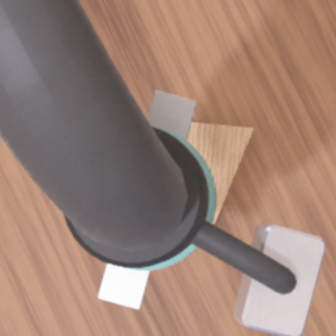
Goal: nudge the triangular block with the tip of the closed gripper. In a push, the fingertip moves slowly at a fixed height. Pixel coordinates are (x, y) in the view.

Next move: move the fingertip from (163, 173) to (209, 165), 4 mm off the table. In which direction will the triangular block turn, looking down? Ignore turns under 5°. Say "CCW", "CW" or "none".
none
